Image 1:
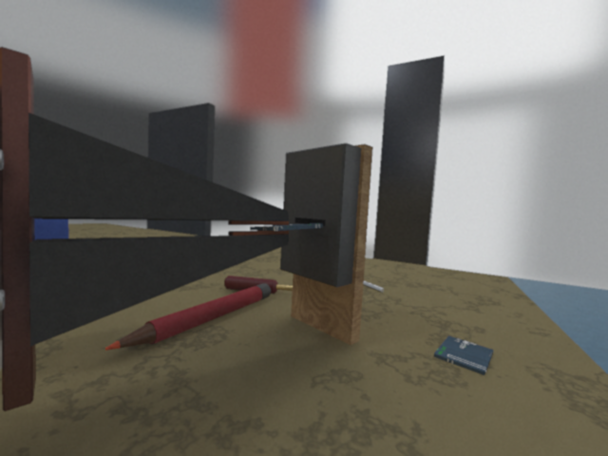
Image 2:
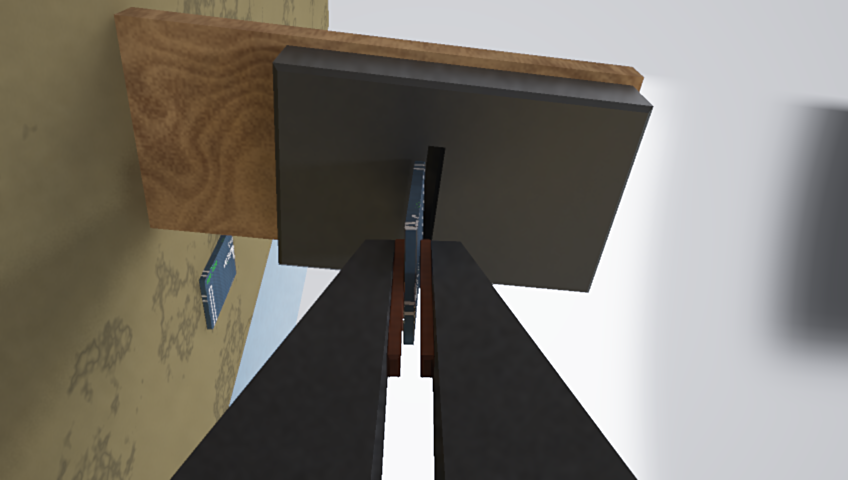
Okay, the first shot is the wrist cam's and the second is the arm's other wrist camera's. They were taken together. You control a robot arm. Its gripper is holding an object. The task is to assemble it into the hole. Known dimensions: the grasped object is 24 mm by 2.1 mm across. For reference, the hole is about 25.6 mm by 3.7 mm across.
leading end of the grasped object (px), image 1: (308, 225)
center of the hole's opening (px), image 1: (309, 221)
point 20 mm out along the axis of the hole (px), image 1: (283, 221)
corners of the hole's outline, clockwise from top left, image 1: (295, 217), (325, 219), (325, 226), (294, 223)
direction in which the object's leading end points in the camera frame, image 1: [0.77, -0.05, 0.63]
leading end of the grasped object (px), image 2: (418, 212)
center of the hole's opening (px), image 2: (429, 199)
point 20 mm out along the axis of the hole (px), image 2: (430, 248)
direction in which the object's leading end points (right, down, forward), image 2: [0.04, -0.47, 0.88]
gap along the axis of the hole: 2.5 mm
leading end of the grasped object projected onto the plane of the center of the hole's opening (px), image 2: (418, 206)
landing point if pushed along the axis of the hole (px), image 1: (311, 225)
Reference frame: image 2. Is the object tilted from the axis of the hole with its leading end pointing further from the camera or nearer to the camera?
further
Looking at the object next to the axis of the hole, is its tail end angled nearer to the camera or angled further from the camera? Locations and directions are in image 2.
nearer
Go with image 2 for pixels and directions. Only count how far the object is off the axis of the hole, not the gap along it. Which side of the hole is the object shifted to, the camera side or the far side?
The far side, 1.8 mm.
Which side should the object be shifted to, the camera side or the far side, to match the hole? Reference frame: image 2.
The camera side, 1.8 mm.
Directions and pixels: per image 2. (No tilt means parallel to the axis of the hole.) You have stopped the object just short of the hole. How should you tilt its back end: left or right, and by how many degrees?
Right, 2.3°
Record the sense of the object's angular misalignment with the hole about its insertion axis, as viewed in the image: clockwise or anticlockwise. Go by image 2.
anticlockwise
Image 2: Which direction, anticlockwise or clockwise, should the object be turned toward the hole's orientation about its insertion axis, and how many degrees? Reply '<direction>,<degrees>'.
clockwise,5.0
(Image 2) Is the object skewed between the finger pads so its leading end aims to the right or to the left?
right
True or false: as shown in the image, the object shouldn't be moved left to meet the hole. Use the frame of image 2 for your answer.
True
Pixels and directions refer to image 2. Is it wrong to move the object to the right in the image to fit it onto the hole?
No
